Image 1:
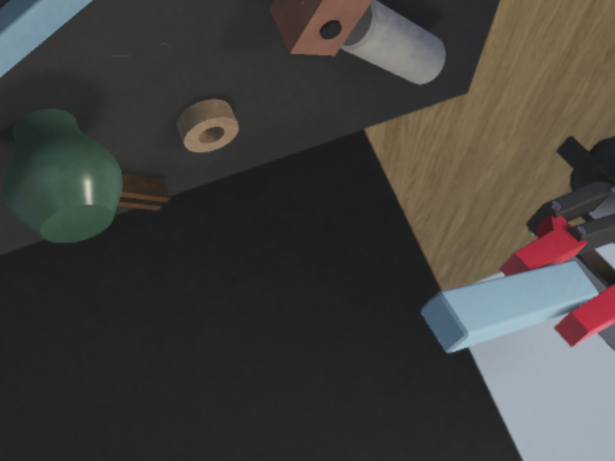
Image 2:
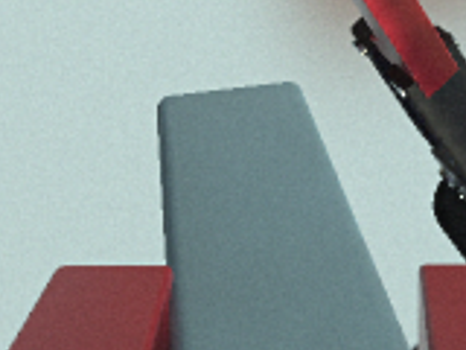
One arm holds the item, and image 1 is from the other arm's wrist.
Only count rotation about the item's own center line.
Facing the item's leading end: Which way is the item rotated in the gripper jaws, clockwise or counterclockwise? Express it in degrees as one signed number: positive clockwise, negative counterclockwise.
5

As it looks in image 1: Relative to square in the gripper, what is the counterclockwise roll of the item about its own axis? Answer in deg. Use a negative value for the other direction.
-5

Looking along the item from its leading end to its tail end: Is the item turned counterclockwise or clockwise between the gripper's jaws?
clockwise
